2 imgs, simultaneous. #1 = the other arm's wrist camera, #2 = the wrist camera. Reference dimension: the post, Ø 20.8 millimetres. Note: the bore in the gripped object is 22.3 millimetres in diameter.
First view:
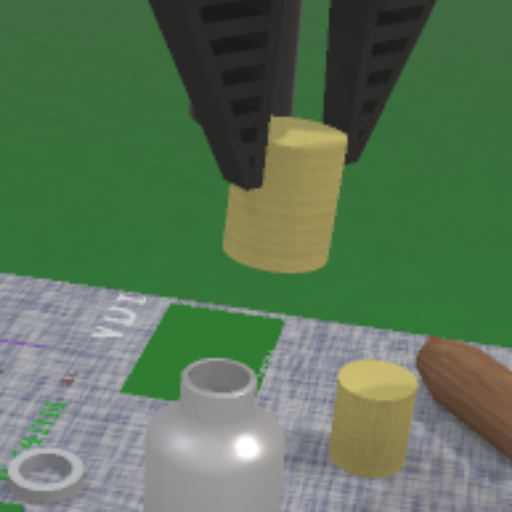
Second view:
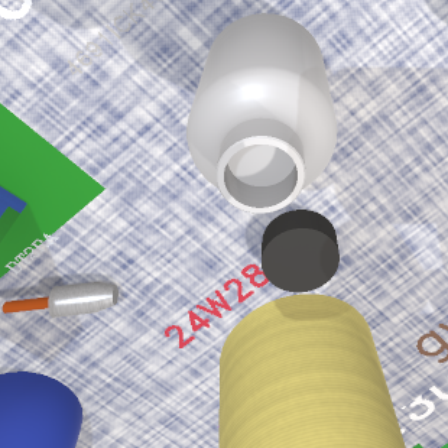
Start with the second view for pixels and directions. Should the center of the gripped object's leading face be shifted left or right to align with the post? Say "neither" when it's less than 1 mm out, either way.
Left

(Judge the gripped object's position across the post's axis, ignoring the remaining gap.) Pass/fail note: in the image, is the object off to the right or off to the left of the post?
Off to the right

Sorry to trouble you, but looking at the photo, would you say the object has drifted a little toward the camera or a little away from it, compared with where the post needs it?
away

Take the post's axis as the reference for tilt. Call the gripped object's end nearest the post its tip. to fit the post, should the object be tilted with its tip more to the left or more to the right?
right

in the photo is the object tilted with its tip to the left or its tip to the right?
left

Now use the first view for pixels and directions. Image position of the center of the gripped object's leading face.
(275, 253)

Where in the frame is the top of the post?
(219, 376)

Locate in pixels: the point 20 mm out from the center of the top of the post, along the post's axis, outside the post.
(223, 311)

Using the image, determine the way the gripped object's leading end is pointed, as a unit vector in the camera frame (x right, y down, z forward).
[-0.11, 0.88, 0.47]

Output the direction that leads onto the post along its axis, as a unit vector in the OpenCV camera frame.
[-0.05, 0.85, 0.52]

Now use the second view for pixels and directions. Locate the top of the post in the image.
(261, 176)

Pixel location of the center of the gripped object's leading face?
(297, 355)

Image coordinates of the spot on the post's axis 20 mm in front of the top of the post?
(258, 233)

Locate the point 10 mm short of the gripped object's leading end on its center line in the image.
(305, 408)

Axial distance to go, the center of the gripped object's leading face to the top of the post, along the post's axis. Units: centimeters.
3.93 cm

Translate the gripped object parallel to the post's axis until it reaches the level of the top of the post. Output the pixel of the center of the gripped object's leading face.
(291, 214)

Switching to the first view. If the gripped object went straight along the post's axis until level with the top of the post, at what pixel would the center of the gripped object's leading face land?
(263, 386)

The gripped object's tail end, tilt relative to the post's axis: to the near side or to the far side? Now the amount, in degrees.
3.5° to the far side

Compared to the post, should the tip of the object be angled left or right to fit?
Right.

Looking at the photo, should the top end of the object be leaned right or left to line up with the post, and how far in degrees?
Left, 3.4°
